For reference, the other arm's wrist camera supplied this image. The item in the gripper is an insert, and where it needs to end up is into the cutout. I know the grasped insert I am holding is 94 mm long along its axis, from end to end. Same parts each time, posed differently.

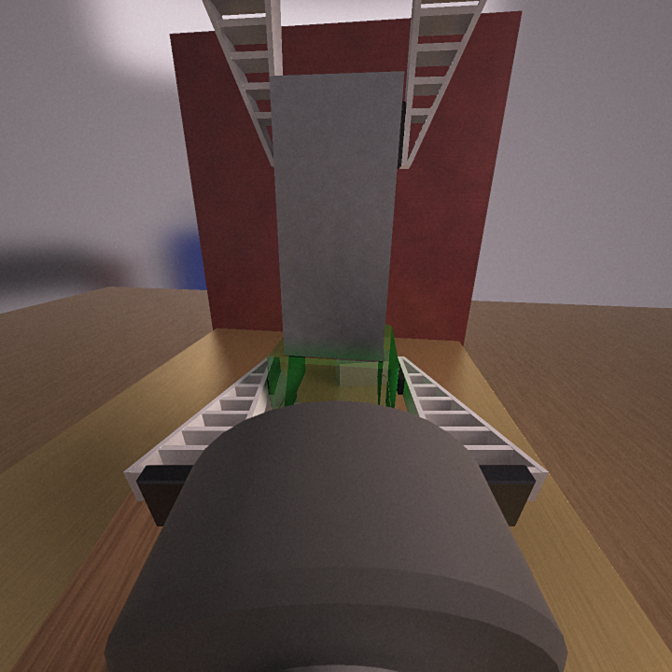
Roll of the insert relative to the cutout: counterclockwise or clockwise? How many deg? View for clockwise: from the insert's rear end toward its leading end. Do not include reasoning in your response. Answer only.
0 degrees
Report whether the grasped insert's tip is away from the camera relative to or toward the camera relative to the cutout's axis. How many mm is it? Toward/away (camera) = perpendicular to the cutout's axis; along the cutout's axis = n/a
0.0 mm
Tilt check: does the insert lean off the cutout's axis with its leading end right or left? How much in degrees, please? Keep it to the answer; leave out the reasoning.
0 degrees
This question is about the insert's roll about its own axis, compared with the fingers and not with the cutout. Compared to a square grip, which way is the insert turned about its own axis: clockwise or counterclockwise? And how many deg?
0 degrees
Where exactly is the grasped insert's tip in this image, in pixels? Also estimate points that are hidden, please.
x=337, y=339

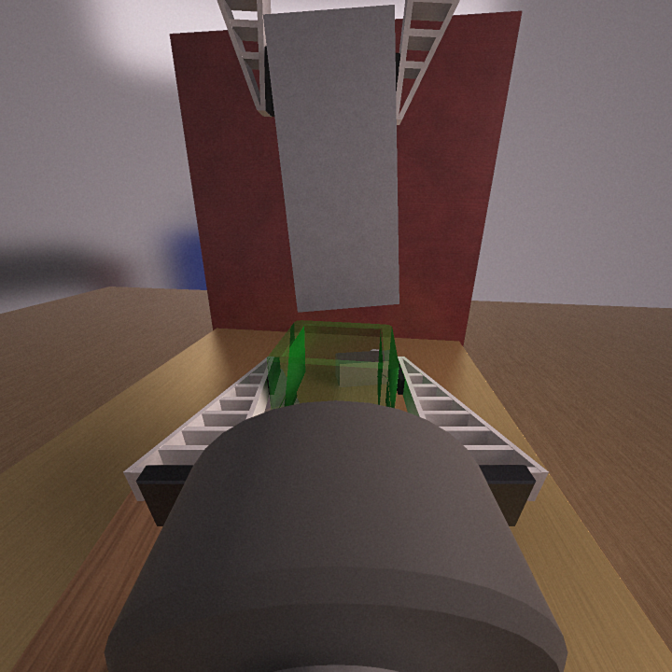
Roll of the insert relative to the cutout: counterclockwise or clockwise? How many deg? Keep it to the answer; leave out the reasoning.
Counterclockwise, 8 degrees
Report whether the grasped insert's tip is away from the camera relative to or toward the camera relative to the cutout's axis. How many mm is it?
Away, 3.8 mm
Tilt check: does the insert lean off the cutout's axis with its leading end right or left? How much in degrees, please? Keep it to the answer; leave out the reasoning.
Right, 5 degrees
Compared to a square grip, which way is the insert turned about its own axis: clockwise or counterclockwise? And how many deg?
Counterclockwise, 5 degrees
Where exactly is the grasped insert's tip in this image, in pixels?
x=345, y=299

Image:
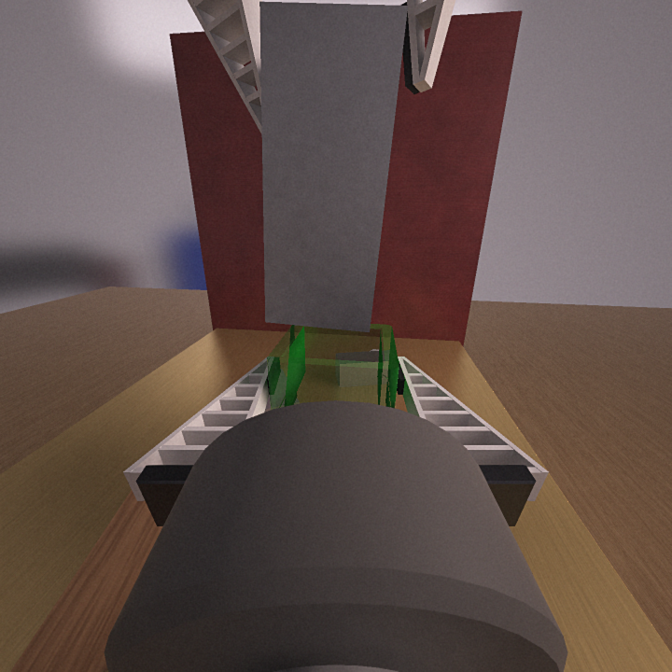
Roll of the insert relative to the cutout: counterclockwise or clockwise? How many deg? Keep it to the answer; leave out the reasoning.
Counterclockwise, 1 degree
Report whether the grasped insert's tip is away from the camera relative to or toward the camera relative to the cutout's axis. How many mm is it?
Toward, 2.5 mm
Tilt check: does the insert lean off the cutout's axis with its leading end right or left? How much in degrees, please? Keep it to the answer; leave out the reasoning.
Left, 3 degrees
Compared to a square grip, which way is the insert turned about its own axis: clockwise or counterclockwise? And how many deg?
Counterclockwise, 24 degrees
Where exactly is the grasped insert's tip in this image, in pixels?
x=323, y=312

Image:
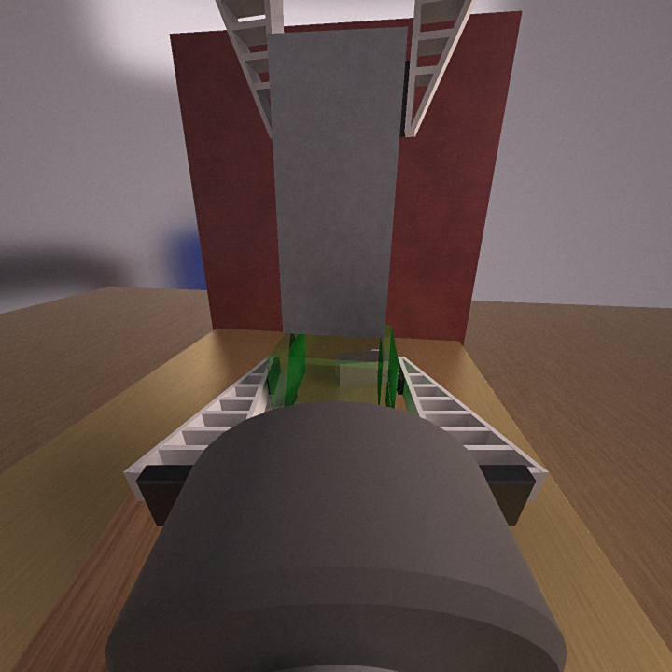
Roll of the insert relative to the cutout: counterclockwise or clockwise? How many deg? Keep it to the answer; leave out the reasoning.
0 degrees
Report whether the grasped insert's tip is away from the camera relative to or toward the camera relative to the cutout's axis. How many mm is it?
Toward, 0.1 mm
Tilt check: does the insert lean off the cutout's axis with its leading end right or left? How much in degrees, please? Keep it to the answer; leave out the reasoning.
0 degrees
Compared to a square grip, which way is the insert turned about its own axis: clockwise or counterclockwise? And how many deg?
Counterclockwise, 8 degrees
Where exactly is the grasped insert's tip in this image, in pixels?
x=338, y=320

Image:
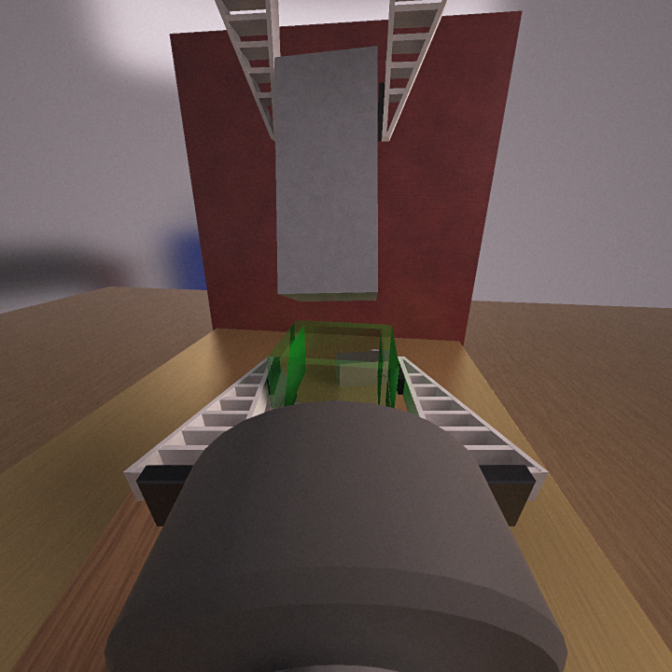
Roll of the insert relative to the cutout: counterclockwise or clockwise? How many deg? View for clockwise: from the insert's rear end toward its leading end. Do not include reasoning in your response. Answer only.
0 degrees
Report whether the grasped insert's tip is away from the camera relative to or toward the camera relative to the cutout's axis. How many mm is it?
Away, 5.8 mm
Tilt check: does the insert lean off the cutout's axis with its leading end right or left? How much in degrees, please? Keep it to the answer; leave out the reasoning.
Right, 1 degree
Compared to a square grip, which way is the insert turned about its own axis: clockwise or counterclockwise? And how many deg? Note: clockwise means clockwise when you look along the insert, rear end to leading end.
Clockwise, 1 degree
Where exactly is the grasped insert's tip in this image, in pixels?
x=333, y=297

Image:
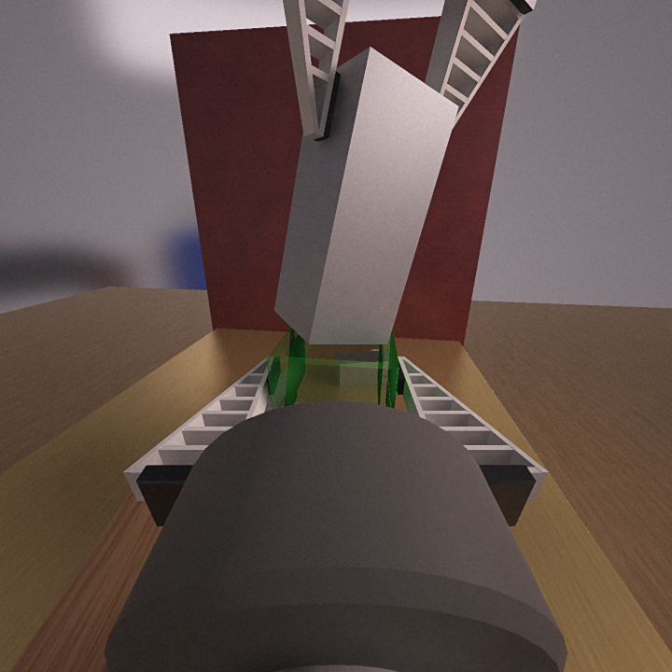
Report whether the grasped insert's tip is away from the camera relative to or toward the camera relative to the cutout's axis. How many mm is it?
Away, 2.9 mm
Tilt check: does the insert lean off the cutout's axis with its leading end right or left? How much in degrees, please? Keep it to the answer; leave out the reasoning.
Left, 12 degrees
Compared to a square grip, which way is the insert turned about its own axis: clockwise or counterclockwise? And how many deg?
0 degrees
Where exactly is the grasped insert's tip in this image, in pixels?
x=328, y=326

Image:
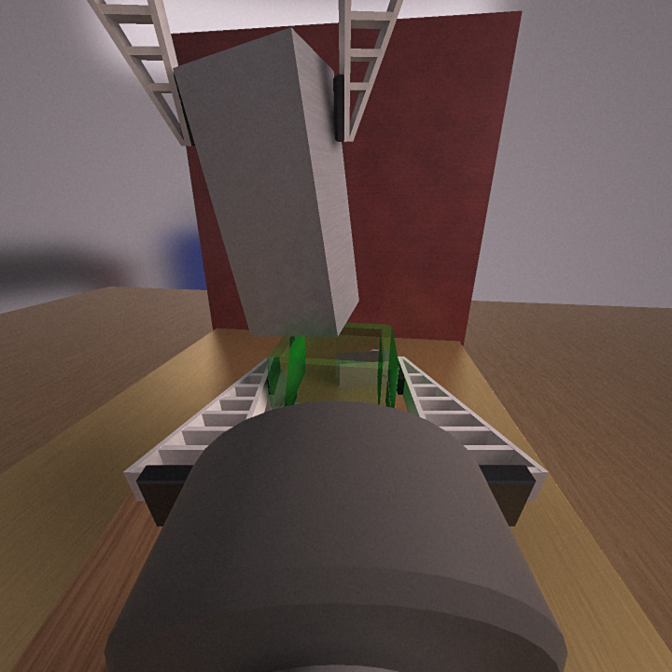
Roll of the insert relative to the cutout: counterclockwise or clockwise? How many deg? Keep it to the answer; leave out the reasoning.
Clockwise, 10 degrees
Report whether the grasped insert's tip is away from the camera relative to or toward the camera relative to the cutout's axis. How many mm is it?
Away, 7.0 mm
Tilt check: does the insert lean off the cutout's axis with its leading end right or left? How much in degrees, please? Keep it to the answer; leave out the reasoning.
Right, 9 degrees
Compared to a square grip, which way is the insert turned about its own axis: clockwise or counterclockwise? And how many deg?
Clockwise, 26 degrees
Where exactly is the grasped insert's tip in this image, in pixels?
x=309, y=317
